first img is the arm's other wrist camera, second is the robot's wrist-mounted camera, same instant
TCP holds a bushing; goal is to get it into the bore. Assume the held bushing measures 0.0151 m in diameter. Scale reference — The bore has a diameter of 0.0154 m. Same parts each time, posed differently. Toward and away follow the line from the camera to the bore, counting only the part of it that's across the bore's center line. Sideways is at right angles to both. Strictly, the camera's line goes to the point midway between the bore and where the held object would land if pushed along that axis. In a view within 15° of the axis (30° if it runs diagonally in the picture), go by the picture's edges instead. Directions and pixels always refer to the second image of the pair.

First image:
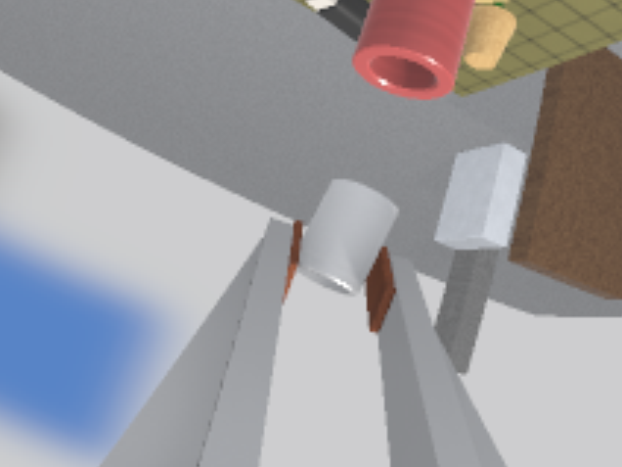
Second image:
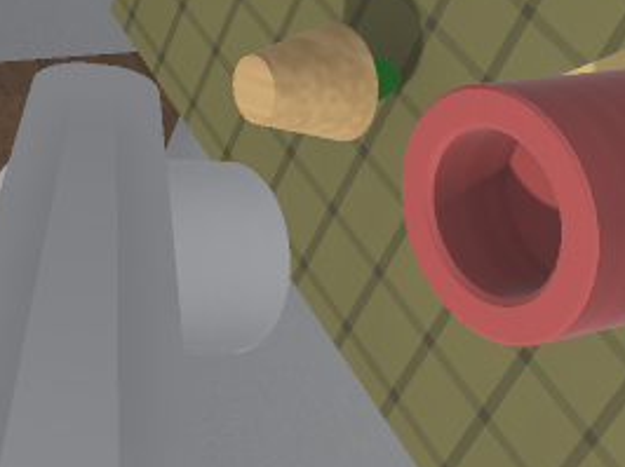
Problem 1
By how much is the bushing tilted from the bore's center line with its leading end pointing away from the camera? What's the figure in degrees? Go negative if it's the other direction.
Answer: 5
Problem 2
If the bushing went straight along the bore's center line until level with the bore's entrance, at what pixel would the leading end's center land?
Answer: (489, 213)

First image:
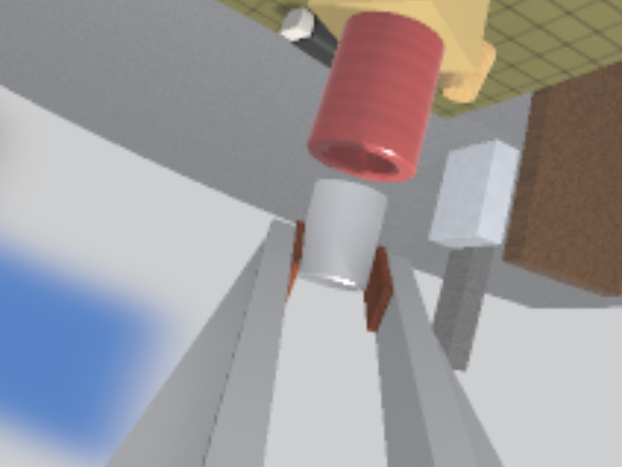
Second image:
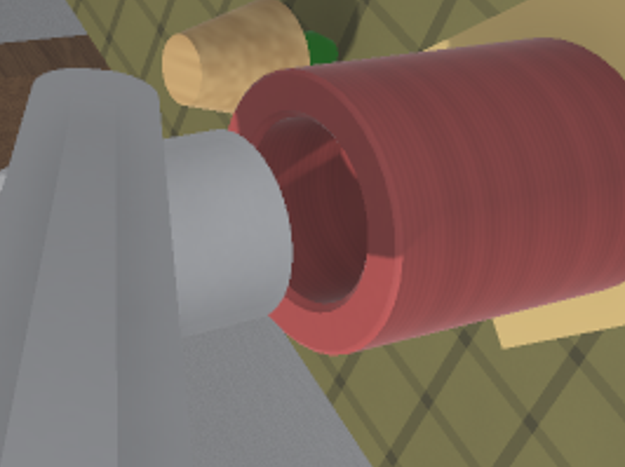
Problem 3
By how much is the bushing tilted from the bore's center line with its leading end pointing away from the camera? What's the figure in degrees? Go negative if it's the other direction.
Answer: -1
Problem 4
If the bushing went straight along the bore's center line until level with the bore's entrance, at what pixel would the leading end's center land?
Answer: (301, 210)

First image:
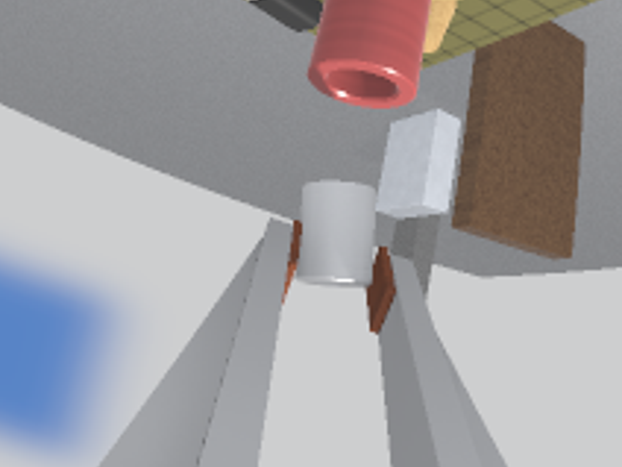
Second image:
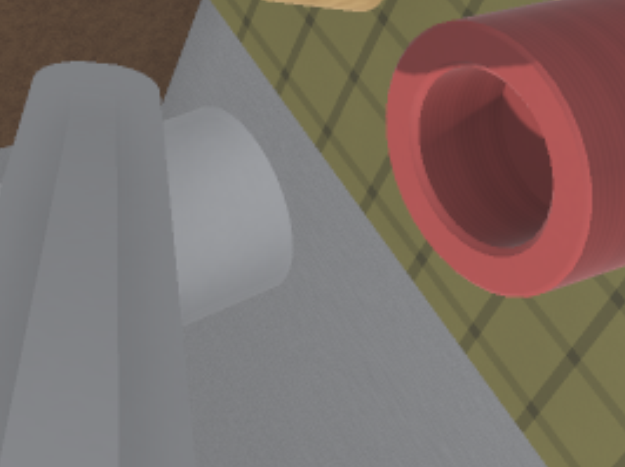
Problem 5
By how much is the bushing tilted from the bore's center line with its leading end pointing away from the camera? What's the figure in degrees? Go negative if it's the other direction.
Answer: -5
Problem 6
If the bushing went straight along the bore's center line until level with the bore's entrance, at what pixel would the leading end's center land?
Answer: (441, 143)

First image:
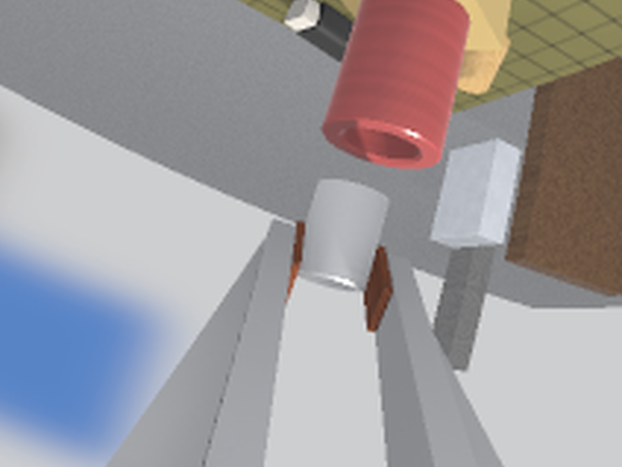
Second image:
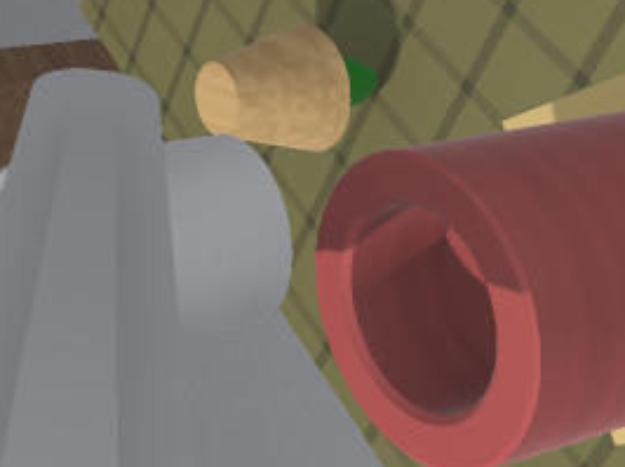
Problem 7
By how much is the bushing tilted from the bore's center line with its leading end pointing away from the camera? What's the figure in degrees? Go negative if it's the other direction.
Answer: 0
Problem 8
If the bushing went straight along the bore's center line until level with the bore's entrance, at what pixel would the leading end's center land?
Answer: (297, 215)

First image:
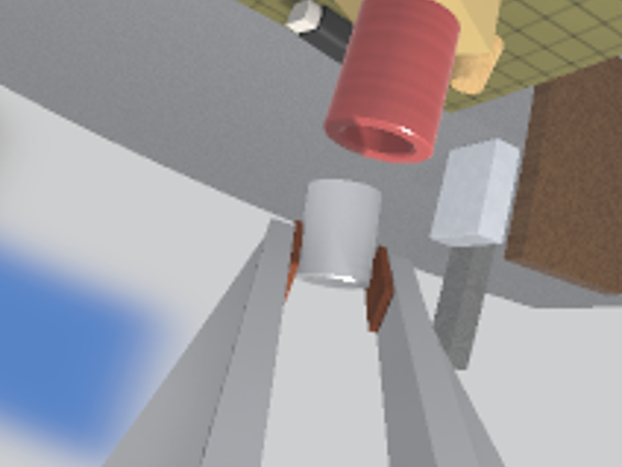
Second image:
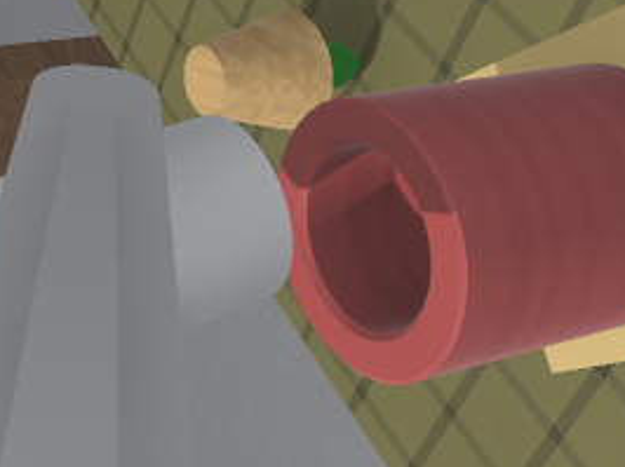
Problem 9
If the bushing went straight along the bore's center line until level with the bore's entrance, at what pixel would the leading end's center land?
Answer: (340, 186)

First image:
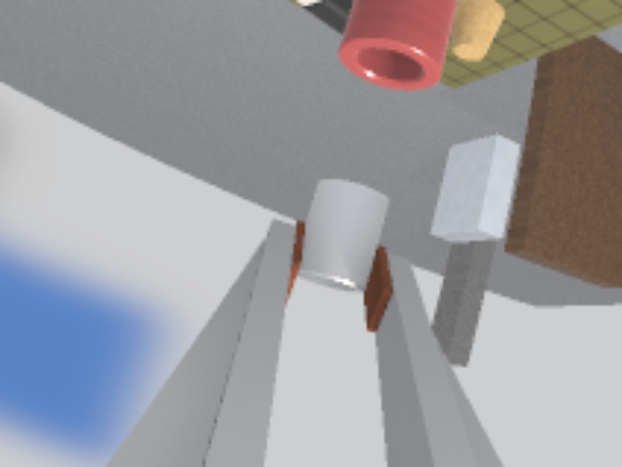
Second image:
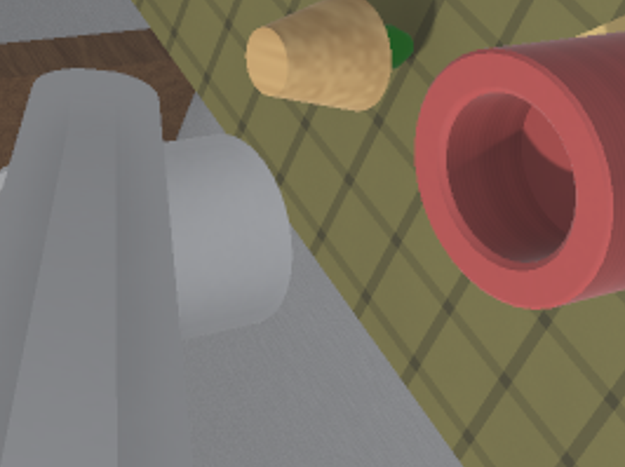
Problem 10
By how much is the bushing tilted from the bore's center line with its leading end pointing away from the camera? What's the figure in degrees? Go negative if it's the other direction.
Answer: 0
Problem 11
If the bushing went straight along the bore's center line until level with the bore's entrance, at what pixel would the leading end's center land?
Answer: (502, 177)
